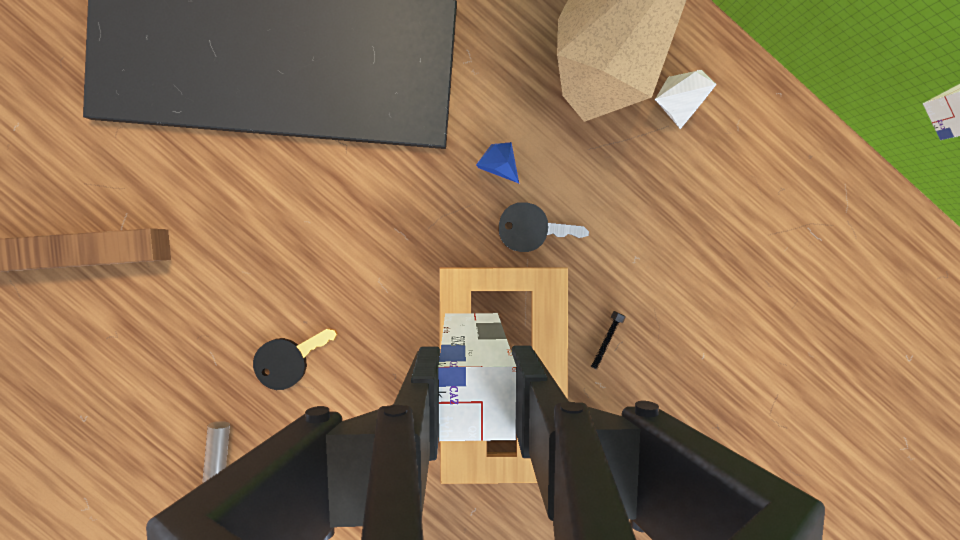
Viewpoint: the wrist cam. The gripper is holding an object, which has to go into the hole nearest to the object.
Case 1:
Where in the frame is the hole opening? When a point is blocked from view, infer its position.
(501, 321)
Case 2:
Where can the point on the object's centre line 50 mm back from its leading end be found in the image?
(475, 383)
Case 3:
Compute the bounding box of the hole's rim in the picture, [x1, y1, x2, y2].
[470, 290, 532, 352]
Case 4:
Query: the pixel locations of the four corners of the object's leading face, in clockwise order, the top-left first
(445, 313), (497, 313), (497, 363), (445, 364)
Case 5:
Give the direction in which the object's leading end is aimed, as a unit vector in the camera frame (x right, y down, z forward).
[-0.04, -0.13, 0.99]
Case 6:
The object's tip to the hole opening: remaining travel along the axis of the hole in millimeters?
Hard to tell from nearly end-on: probably 17 to 41 mm. A side view would help.
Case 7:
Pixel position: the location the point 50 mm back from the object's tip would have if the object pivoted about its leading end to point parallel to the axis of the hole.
(470, 368)
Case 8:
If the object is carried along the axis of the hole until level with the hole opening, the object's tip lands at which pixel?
(472, 327)
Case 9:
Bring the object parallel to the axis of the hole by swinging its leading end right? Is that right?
yes
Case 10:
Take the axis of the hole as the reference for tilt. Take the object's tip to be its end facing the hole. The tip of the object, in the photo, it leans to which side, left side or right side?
left
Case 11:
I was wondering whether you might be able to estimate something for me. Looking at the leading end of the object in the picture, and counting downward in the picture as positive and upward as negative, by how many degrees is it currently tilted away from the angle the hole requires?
-5°
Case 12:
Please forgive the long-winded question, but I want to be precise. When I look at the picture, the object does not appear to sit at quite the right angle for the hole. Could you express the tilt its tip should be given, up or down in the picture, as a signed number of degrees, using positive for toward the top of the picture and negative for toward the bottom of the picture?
-5°
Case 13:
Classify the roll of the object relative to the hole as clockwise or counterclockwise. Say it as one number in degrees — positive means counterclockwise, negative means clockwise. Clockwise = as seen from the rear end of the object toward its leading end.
0
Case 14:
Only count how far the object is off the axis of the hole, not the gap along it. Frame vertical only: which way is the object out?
Toward the bottom
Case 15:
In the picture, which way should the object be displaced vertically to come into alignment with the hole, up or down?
Up
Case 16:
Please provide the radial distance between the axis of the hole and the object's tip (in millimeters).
14.2 mm
